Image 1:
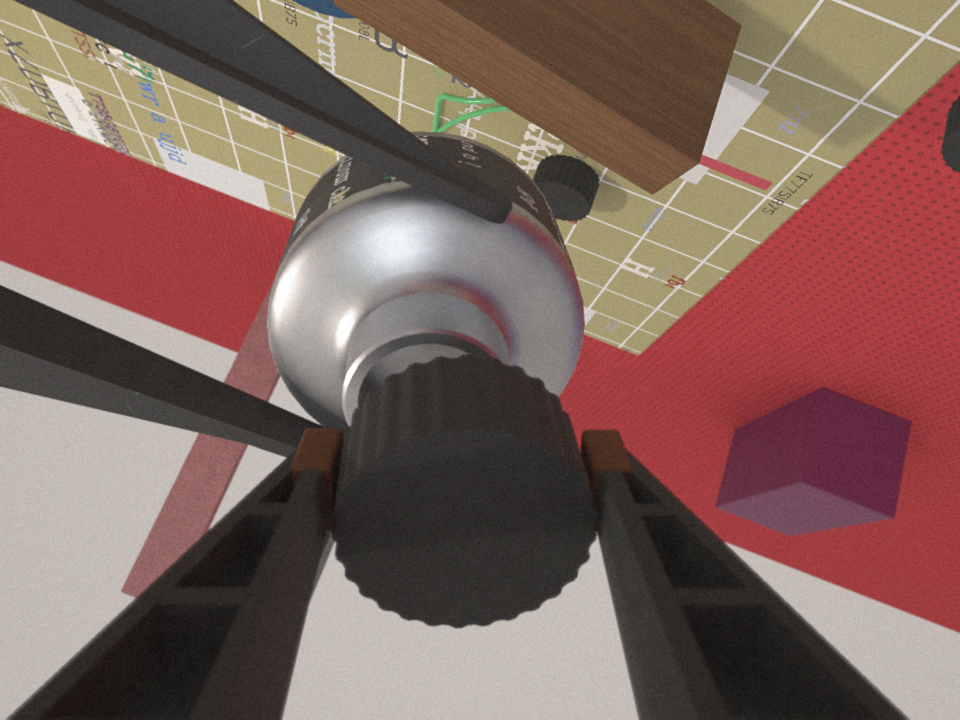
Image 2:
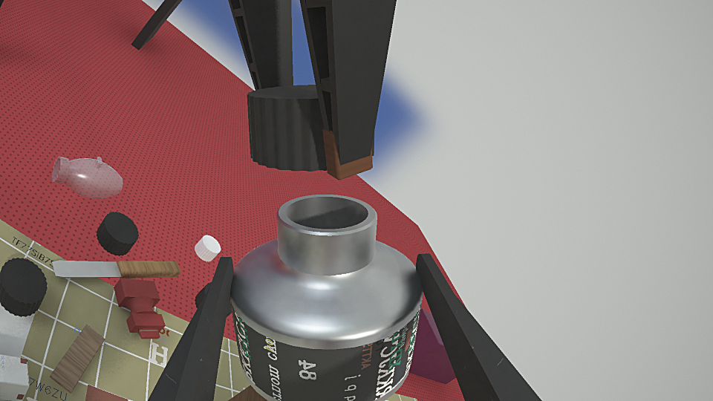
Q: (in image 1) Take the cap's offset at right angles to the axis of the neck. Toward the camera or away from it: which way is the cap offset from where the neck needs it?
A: Toward
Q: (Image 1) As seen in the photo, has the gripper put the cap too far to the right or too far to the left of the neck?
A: It has put it too far to the right.
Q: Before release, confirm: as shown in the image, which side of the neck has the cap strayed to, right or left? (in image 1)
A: Right
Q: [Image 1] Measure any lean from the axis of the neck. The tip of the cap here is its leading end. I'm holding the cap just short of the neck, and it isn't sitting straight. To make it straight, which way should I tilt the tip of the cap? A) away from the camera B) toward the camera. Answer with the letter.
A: B
